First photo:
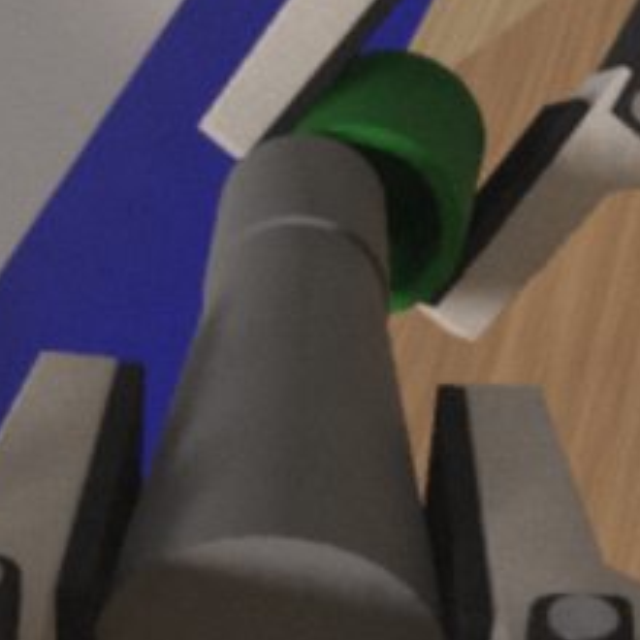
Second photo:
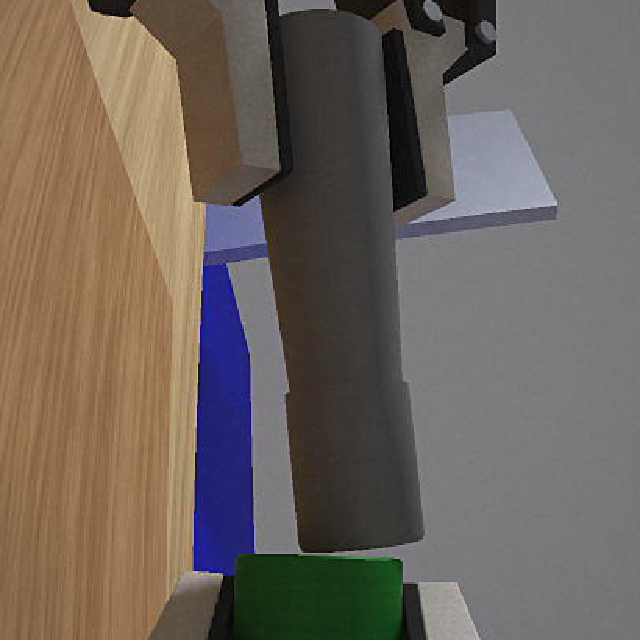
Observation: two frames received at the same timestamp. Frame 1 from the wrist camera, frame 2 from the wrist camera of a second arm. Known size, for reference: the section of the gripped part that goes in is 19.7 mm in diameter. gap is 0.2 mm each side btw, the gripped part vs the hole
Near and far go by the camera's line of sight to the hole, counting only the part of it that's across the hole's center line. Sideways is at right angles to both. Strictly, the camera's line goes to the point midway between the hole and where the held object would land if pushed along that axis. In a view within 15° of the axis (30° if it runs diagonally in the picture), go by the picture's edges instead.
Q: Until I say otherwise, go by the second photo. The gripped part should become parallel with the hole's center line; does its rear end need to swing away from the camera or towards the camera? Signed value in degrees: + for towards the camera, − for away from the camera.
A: -6.9

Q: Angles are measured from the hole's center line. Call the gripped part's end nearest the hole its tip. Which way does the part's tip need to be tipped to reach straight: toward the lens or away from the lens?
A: Toward the lens, by 6.9°.

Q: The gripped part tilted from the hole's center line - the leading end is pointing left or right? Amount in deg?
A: right, 6.9°

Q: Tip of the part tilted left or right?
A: Right

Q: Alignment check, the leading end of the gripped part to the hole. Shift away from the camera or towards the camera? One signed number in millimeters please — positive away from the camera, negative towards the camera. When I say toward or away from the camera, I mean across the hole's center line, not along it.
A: -1.9

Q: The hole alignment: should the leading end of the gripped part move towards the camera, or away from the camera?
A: towards
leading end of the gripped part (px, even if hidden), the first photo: (303, 207)
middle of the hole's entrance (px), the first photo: (358, 224)
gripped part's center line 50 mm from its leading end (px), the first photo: (287, 424)
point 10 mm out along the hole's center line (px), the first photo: (344, 260)
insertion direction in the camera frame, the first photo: [0.20, -0.23, 0.95]
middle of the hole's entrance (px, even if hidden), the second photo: (319, 558)
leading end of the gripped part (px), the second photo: (362, 545)
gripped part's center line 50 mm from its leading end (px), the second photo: (330, 238)
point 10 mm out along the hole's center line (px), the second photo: (320, 494)
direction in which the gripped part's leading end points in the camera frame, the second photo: [0.10, 0.98, -0.19]
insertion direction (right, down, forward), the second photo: [-0.03, 0.95, -0.31]
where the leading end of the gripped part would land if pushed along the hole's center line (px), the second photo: (362, 560)
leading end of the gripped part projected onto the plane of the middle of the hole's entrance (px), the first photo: (306, 200)

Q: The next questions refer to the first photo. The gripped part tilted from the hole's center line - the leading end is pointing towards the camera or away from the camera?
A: away

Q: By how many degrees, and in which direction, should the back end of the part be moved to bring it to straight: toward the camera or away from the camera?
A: 4.4°, away from the camera
